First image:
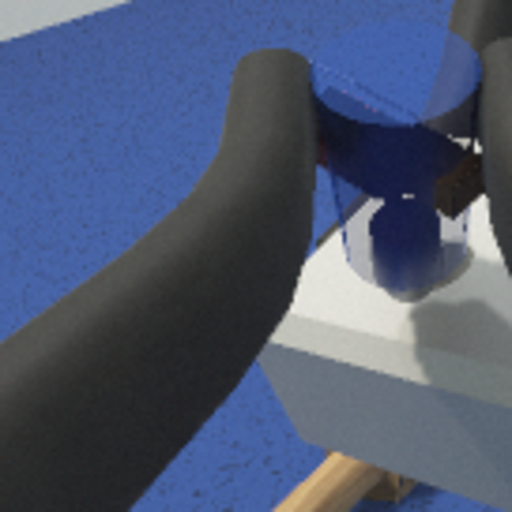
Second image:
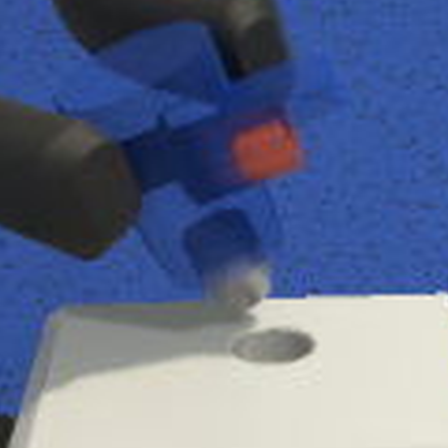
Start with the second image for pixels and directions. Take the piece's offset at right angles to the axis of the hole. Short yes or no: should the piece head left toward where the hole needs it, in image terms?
No
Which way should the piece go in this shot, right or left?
It should go right.
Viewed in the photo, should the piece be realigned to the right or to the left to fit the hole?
Right
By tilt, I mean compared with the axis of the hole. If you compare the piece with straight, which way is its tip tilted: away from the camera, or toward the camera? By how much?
Away from the camera, 6 degrees
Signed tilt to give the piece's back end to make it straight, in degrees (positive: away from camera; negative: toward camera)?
+6°
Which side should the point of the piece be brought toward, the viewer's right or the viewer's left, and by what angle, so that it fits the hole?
The viewer's left, 22°
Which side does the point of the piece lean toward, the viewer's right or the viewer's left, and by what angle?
The viewer's right, 22°
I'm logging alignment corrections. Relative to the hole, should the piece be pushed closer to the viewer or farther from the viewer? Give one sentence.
It should be pushed closer to the viewer.
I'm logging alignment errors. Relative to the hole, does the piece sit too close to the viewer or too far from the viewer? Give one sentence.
It sits too far from the viewer.
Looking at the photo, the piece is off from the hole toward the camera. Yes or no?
No
